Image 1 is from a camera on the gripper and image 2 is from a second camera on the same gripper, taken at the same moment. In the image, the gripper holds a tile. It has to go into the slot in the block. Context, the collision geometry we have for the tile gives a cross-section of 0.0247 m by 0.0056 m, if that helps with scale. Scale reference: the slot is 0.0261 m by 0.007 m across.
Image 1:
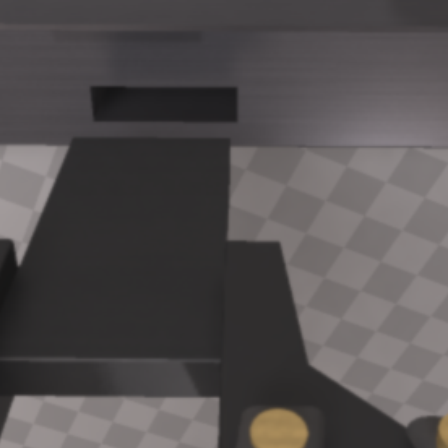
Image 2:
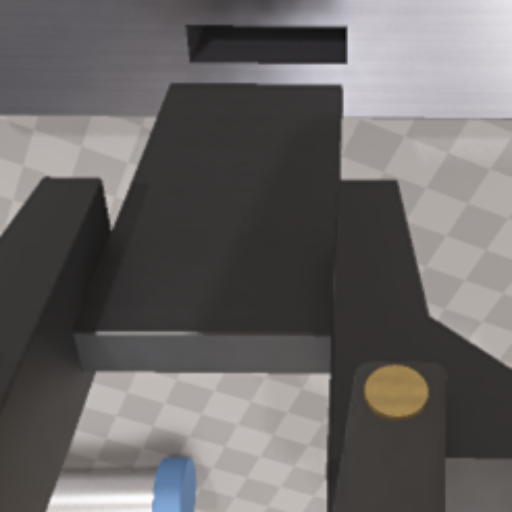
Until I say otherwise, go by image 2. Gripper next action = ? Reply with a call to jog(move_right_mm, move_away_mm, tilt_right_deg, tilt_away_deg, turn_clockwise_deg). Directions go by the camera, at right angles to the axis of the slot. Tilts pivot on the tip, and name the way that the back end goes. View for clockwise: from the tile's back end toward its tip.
jog(-0.3, 0.0, 0, 0, 0)
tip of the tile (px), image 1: (152, 152)
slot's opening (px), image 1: (164, 104)
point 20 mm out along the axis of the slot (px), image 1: (152, 161)
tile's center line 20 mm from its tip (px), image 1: (137, 225)
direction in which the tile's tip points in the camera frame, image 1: [0.01, -0.52, 0.86]
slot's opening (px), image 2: (267, 44)
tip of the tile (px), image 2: (257, 99)
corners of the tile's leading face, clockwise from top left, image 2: (170, 82), (342, 83), (343, 116), (174, 115)
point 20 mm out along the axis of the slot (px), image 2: (253, 108)
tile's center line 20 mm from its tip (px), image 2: (240, 181)
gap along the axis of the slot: 17.3 mm
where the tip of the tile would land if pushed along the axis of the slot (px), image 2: (269, 45)
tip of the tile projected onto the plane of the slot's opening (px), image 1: (163, 104)
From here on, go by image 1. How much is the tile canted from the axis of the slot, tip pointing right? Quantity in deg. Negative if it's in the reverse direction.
0
